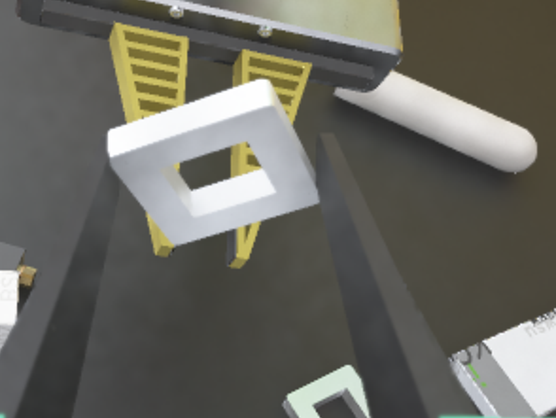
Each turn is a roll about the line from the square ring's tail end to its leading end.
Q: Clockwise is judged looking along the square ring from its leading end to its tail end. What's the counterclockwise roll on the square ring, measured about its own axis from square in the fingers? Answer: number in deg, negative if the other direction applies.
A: -20

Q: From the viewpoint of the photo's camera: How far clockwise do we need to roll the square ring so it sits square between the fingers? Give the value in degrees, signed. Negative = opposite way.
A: +20

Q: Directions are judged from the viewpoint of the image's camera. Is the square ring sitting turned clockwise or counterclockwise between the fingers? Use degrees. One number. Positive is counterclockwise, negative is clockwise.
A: +20

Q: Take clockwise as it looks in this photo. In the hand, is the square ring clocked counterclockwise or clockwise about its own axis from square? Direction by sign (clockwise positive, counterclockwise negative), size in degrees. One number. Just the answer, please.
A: -20
